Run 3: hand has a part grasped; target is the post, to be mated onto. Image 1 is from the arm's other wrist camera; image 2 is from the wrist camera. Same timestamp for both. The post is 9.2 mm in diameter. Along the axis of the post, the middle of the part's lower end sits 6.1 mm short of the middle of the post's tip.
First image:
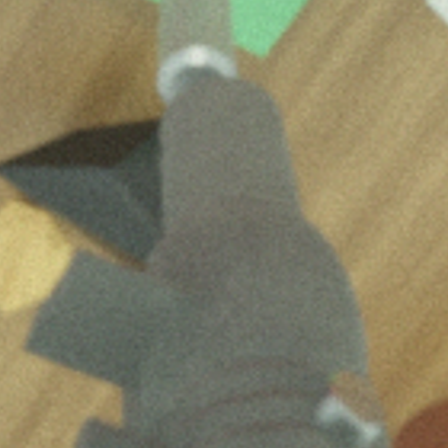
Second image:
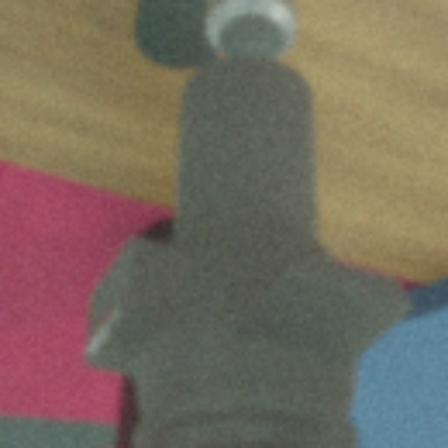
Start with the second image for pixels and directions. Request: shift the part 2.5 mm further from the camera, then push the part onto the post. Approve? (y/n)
No. That move goes the wrong way. Swing the part's tail end 2° nearer to the camera, pivoting on its leading end. Move the part 2.5 mm nearer to the camera. Then slide it straight on.
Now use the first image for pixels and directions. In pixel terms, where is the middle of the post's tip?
x=198, y=88
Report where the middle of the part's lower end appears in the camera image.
x=221, y=126
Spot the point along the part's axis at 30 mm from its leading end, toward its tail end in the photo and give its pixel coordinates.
x=250, y=349
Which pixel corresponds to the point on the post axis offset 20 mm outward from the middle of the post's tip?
x=202, y=211
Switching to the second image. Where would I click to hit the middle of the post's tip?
x=251, y=38
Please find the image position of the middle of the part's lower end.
x=246, y=99
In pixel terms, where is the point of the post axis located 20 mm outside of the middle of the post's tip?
x=249, y=190
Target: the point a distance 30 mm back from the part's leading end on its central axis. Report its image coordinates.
x=246, y=361
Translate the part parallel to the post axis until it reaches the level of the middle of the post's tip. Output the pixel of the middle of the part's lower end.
x=247, y=56
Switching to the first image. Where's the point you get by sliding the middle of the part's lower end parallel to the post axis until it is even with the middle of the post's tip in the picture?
x=219, y=92
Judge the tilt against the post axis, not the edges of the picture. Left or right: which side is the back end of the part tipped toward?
Right
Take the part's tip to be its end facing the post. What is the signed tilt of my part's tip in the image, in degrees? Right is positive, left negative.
-2°
